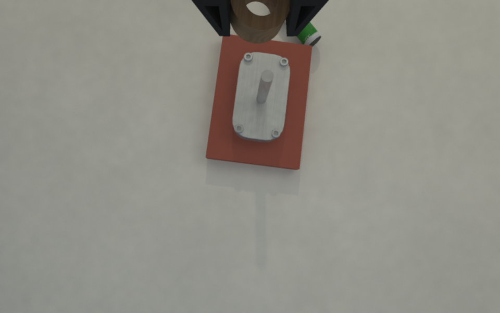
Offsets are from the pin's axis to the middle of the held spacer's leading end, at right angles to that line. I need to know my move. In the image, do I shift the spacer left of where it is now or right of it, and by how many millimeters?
Right of it, 9.6 mm
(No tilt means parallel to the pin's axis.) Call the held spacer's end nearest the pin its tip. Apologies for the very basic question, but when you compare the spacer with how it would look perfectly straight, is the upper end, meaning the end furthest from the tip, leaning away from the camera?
No
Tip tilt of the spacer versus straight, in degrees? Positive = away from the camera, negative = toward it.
+7°
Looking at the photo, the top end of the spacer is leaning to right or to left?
right
